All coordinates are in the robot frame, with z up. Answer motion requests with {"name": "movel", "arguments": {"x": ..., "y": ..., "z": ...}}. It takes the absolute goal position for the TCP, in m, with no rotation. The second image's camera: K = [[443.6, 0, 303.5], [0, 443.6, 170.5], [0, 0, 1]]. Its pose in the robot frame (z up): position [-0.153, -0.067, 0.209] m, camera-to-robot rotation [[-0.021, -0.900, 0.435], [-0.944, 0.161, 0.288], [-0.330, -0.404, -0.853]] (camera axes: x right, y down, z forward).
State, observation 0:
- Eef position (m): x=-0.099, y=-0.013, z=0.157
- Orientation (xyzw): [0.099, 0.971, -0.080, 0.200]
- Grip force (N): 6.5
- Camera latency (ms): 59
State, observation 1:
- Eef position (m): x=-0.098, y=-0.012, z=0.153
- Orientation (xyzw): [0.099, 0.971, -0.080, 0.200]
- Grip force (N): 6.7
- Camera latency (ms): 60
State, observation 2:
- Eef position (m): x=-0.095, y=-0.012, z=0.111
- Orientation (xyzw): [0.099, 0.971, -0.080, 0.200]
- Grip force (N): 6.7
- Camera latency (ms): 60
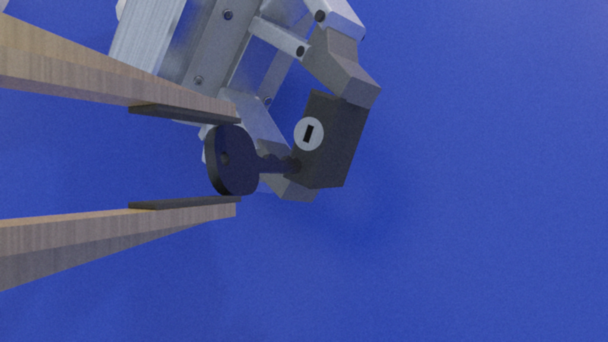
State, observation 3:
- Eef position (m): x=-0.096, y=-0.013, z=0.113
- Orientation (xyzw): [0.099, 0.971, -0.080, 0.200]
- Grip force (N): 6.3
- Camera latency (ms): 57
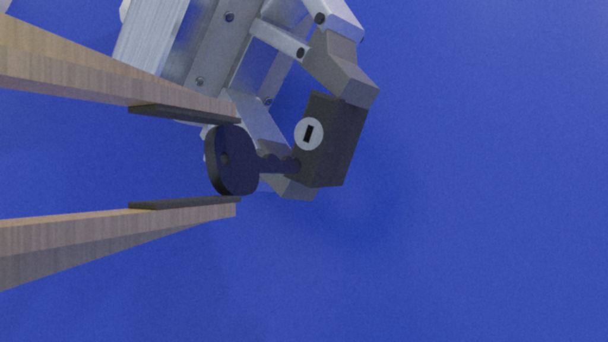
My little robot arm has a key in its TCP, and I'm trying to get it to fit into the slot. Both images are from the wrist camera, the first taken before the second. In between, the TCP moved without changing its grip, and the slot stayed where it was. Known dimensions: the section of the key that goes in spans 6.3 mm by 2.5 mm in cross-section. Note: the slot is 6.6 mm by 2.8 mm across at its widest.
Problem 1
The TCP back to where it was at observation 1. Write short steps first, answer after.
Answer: Now at x=-0.096, y=-0.013, z=0.113
Move by x=-0.002, y=0.001, z=0.040
x: -0.096 - 0.002 = -0.098
y: -0.013 + 0.001 = -0.012
z: 0.113 + 0.040 = 0.153
Answer: {"name": "movel", "arguments": {"x": -0.098, "y": -0.012, "z": 0.153}}
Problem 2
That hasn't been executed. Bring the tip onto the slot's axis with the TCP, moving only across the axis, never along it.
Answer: {"name": "movel", "arguments": {"x": -0.086, "y": -0.017, "z": 0.118}}
